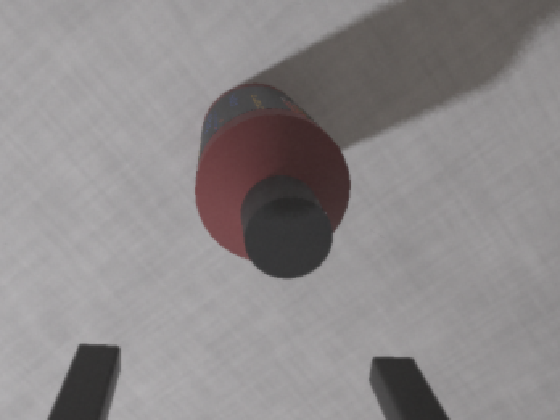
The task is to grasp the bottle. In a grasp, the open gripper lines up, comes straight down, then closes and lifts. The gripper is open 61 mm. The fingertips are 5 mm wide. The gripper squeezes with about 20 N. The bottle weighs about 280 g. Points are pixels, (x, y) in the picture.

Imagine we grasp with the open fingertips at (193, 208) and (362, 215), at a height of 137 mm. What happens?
It's held firmly, and lifts cleanly.
